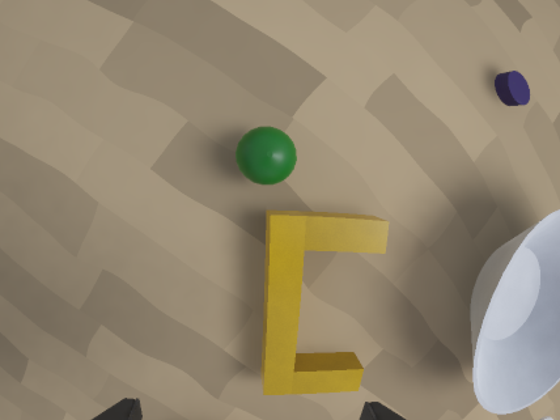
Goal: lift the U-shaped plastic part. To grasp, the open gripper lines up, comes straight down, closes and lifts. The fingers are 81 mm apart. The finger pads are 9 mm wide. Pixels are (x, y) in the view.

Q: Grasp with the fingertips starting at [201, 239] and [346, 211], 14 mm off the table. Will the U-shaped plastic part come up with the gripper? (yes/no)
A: no
